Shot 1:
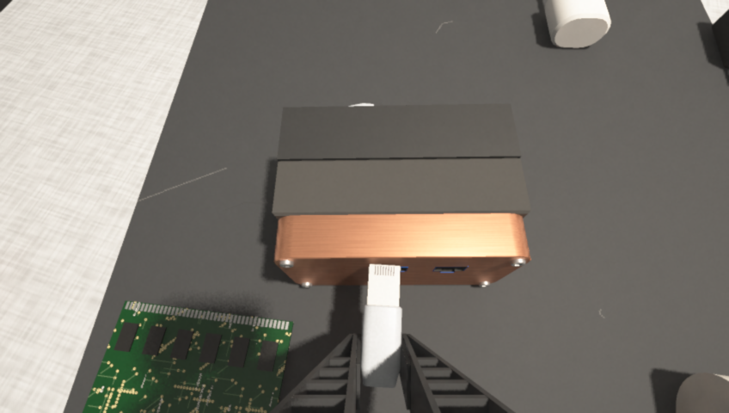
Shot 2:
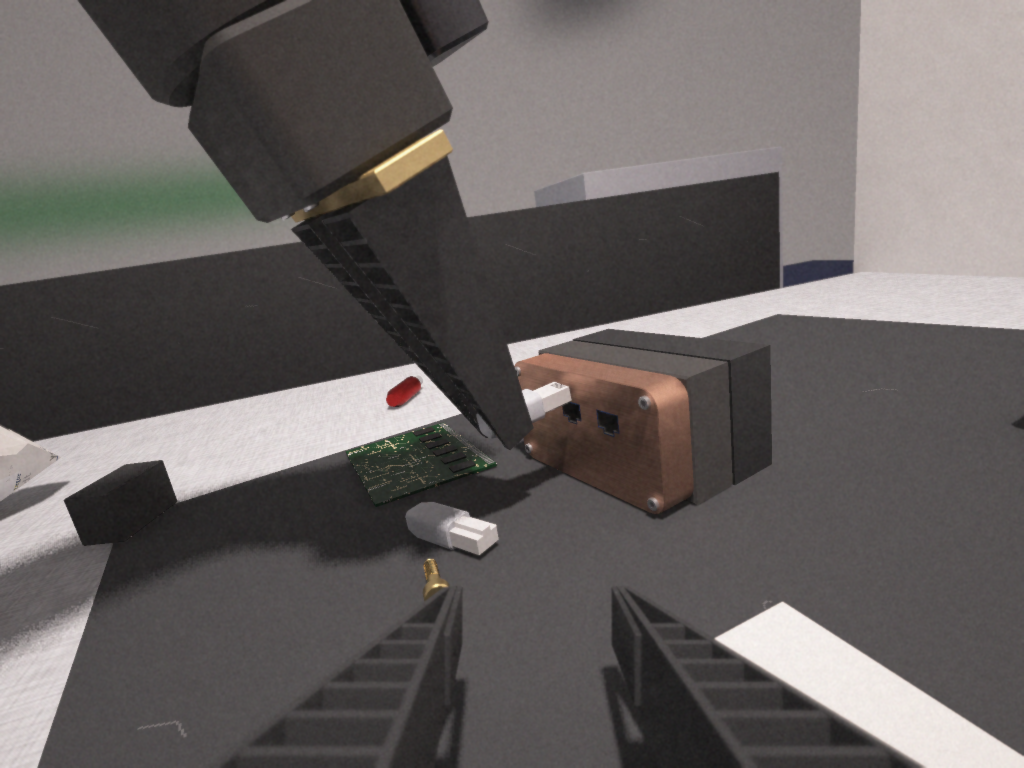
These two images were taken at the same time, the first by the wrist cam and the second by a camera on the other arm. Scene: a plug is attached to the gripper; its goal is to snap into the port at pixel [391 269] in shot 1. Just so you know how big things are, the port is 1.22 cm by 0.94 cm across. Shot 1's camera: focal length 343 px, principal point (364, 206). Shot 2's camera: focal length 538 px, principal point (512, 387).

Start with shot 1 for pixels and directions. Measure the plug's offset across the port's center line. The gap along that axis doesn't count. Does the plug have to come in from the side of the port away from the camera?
No
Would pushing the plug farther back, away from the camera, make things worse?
No
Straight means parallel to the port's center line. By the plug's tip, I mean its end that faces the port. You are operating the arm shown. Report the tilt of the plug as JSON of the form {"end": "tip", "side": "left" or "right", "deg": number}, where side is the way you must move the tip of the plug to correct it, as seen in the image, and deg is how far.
{"end": "tip", "side": "left", "deg": 4}
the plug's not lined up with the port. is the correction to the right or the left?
to the right
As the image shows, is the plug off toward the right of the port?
No
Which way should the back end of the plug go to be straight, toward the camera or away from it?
Toward the camera, by 6°.
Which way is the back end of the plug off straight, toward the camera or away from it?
Away from the camera, by 6°.
